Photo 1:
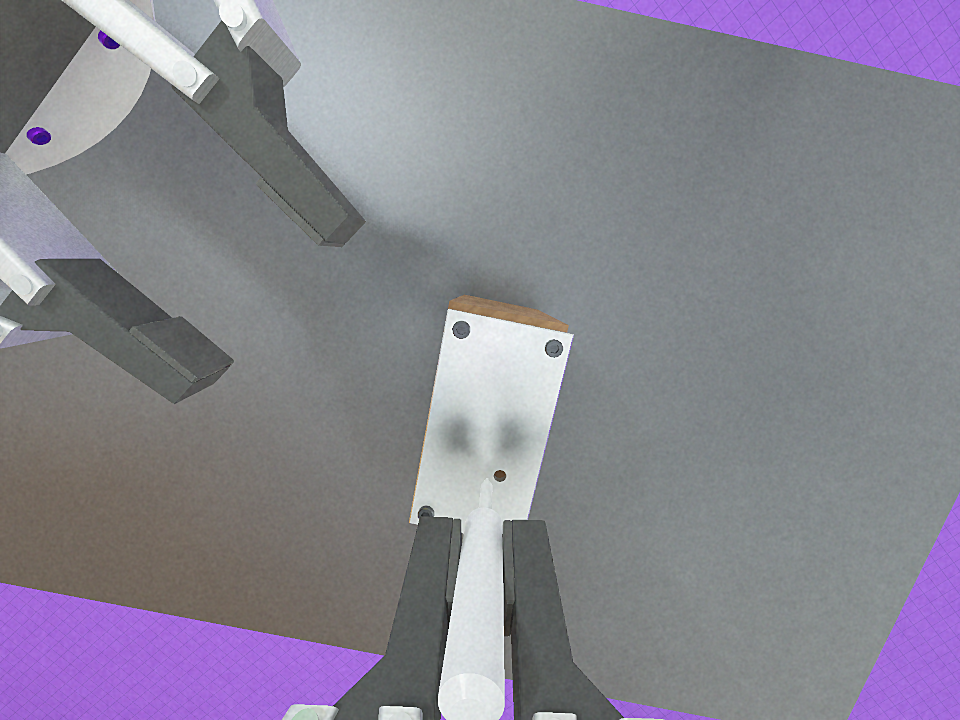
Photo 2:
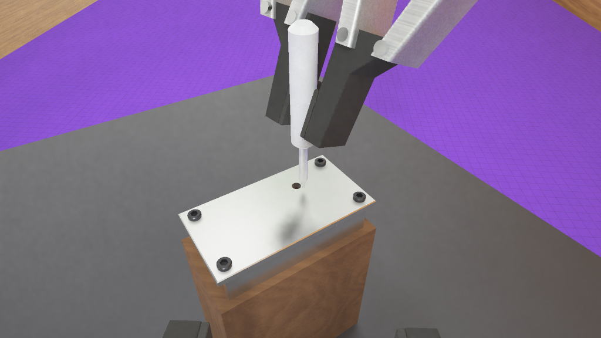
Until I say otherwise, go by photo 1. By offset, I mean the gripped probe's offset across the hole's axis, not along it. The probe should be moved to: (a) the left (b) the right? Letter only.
b
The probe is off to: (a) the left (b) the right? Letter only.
a
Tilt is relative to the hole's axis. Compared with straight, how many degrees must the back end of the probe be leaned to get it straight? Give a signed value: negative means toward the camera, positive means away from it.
+3°
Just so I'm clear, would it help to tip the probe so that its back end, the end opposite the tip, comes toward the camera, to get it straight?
No
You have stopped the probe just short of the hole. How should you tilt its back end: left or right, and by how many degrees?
Right, 2°
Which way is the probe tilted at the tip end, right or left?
Right
